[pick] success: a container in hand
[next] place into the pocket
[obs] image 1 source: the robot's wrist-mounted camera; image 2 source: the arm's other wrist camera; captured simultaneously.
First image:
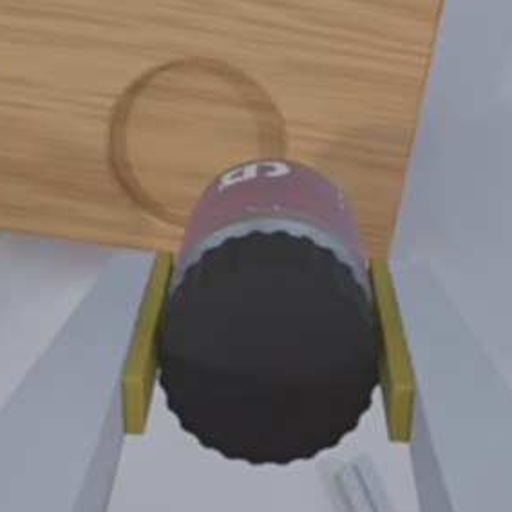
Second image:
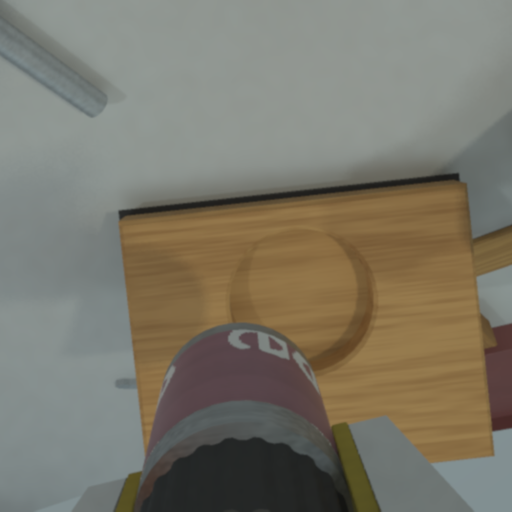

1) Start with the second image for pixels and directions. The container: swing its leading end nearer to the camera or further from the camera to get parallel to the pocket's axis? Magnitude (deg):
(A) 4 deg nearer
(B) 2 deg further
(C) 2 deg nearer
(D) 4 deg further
D
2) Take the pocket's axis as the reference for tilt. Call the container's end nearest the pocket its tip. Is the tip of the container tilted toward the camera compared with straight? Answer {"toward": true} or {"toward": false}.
{"toward": true}
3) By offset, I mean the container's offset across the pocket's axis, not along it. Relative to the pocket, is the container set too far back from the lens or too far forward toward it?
Too far back from the lens, 1 mm.
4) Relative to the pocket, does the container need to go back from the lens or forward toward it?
Forward toward the lens, 1 mm.
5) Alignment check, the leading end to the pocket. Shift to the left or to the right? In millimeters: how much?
right, 16 mm
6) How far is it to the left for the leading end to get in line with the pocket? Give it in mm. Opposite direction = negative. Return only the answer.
-16
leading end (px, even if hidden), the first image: (271, 236)
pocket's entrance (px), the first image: (196, 149)
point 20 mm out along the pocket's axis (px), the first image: (186, 183)
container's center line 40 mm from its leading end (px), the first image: (268, 343)
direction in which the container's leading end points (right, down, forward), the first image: [0.02, -0.30, 0.96]
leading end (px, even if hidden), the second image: (239, 392)
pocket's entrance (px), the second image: (302, 302)
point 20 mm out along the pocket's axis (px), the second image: (311, 328)
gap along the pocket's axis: 43 mm
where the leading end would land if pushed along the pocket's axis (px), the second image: (239, 317)
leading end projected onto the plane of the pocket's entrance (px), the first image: (274, 151)
